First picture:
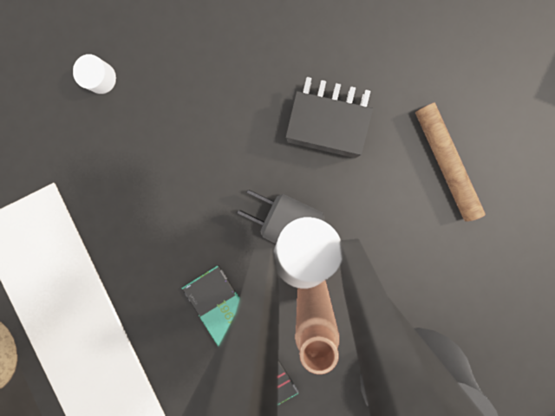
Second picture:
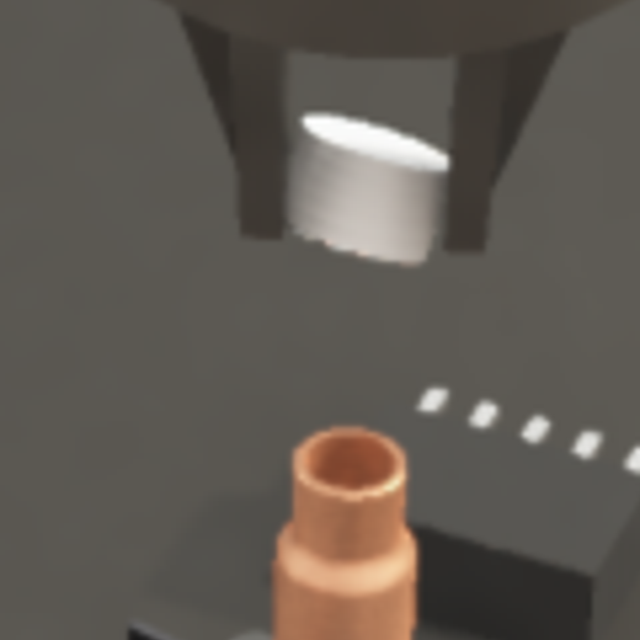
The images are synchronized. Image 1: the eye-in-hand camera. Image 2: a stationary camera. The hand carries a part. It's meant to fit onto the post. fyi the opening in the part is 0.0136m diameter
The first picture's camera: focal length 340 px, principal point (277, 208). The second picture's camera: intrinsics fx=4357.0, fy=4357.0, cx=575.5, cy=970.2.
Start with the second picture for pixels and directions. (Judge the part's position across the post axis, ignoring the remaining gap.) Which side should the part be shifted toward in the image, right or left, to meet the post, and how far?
Right, 1.1 mm

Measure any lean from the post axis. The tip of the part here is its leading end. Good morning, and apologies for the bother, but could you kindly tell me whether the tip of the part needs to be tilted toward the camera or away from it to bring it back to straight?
Away

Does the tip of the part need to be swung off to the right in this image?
Yes.

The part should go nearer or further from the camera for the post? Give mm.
Nearer, 34.8 mm.

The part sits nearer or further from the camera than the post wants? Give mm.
Further, 34.8 mm.
